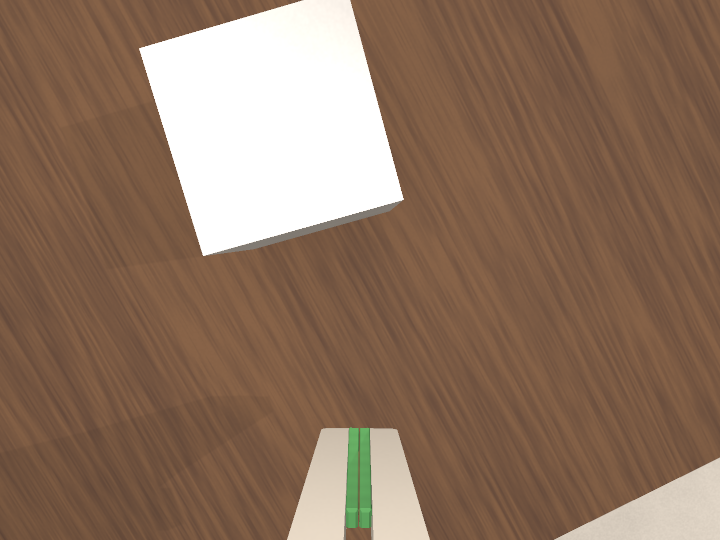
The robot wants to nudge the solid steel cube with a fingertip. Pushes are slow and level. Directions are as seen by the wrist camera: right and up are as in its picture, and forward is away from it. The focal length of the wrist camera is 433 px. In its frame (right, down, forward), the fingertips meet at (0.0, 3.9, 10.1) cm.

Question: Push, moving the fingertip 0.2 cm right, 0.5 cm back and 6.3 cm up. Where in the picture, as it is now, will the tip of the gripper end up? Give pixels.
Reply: (367, 157)

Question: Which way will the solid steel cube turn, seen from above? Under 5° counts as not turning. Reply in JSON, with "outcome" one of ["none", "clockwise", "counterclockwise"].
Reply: {"outcome": "counterclockwise"}

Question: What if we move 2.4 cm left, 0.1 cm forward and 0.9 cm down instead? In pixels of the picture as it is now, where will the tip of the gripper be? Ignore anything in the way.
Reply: (258, 471)

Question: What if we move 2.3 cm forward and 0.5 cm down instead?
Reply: (359, 422)

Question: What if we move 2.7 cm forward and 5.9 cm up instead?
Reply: (359, 199)
